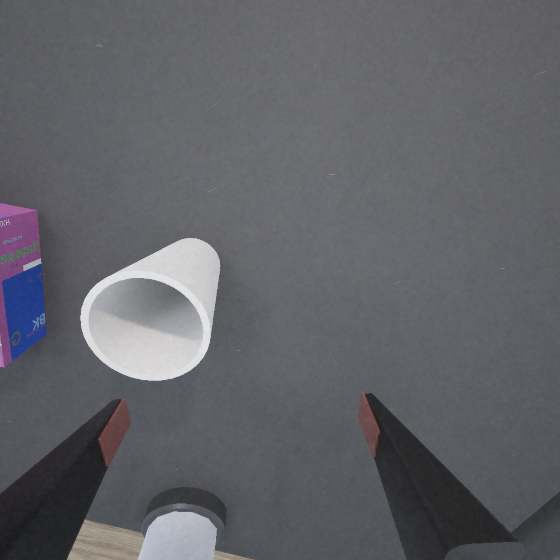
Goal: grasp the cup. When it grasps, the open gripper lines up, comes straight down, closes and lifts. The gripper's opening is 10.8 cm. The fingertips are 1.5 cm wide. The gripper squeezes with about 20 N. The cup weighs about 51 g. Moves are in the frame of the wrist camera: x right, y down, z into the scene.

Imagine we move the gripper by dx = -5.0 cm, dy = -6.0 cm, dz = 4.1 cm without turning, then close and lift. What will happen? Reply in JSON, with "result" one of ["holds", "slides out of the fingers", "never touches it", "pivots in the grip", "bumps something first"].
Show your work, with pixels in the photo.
Open fingertips: (79, 280) and (259, 279)
Their height above the table: 5.4 cm
Way in: clear.
The fingers overlap it by 4.4 cm from their tips.
Width at the pads: 5.7 cm
Once gripped, the pads press on it about 5° from head-on.
Weight: about 51 g
Center of mass: (175, 288), 0.9 cm horizontally from the middle of where it's gripped
The pads can hold that.
Answer: {"result": "holds"}

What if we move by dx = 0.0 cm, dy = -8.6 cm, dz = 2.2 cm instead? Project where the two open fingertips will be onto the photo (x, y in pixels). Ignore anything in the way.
(149, 231) and (348, 231)

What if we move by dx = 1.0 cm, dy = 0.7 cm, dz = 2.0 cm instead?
(165, 407) and (367, 402)
